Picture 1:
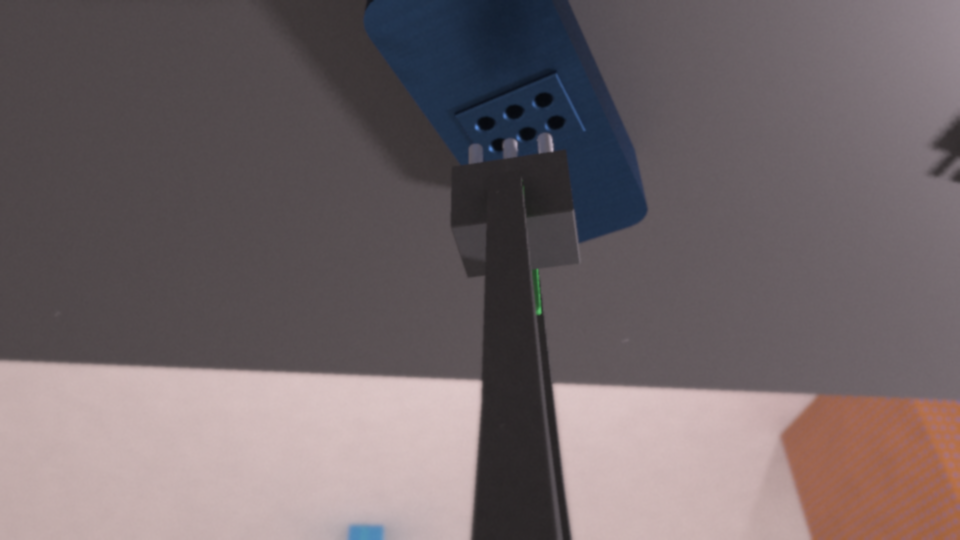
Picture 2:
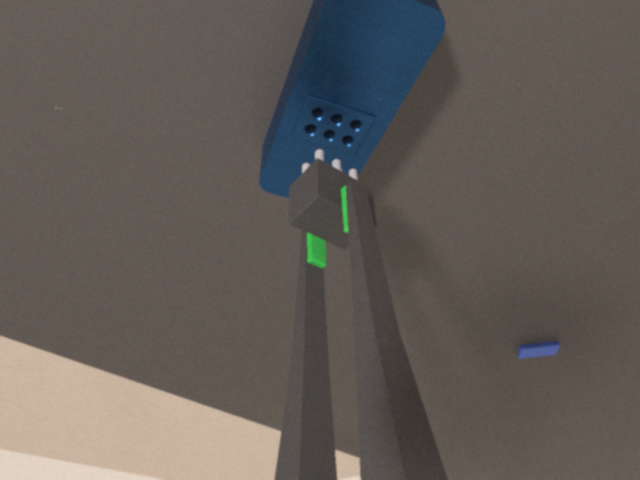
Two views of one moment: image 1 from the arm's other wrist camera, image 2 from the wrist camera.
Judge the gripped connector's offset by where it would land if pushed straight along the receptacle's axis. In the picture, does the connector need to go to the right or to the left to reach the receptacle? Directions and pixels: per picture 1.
It needs to go to the right.
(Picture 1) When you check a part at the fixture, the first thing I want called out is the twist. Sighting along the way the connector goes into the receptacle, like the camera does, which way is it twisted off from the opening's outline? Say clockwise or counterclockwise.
clockwise
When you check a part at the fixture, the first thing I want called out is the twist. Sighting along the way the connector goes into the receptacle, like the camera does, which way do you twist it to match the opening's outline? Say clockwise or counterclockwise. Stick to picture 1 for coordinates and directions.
counterclockwise
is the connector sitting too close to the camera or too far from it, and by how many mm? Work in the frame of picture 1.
too close to the camera, 5.4 mm
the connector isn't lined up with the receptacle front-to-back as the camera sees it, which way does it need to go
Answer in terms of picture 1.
back, away from the camera
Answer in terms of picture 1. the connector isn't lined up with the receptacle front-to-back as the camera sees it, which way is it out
forward, toward the camera
